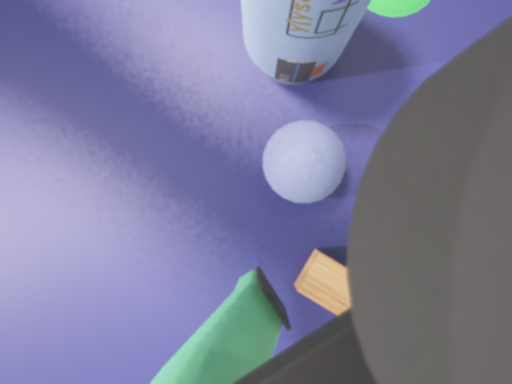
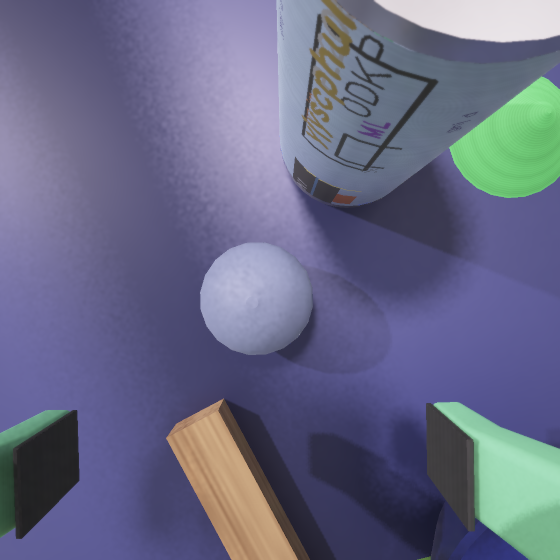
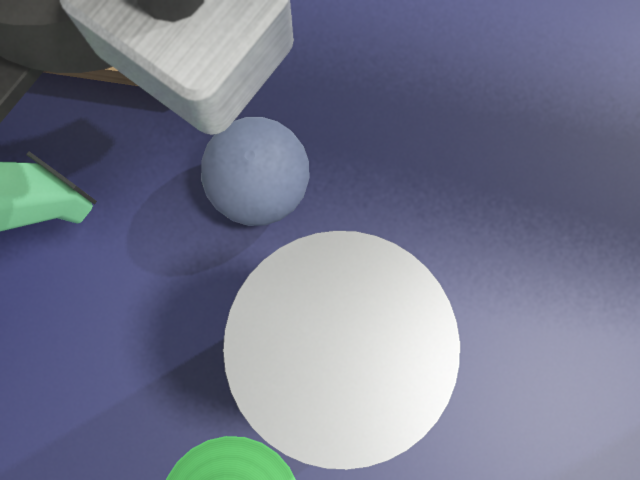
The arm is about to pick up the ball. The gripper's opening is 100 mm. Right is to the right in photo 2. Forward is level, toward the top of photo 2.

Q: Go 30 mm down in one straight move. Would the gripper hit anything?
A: No.
